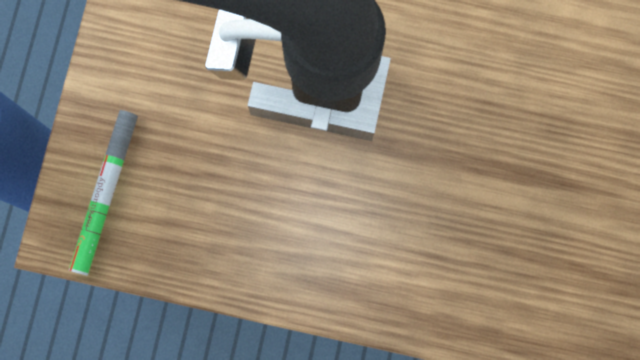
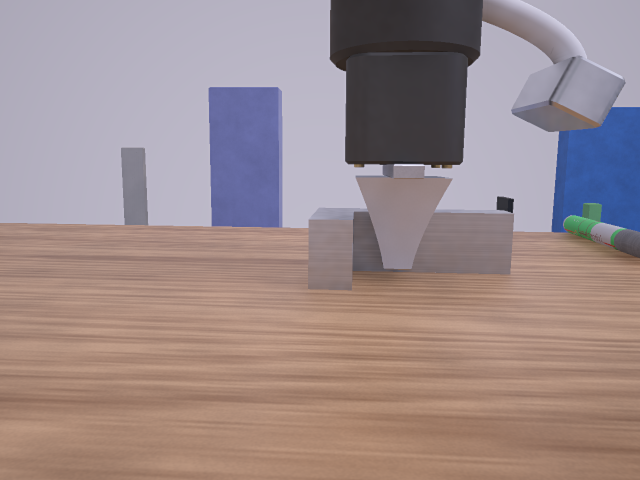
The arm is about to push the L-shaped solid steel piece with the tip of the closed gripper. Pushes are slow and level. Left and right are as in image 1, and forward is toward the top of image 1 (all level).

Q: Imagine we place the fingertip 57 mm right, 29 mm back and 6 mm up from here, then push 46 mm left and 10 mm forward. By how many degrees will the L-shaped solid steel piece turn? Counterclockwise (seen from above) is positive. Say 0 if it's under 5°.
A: 0
